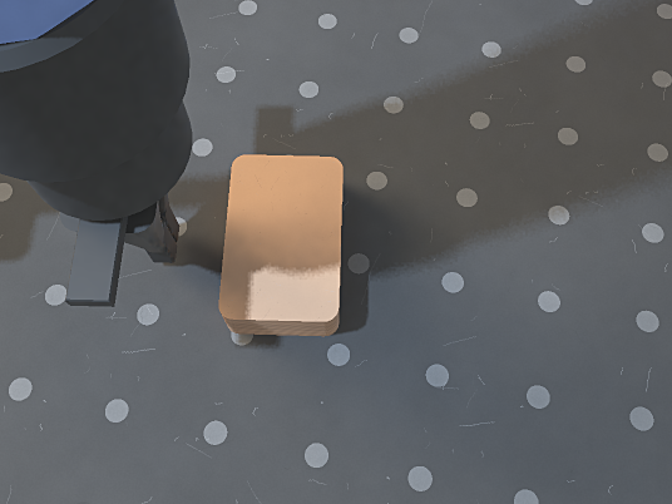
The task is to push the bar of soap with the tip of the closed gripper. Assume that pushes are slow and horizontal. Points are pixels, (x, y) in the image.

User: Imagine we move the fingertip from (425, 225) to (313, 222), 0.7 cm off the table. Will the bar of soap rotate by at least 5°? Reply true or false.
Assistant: true
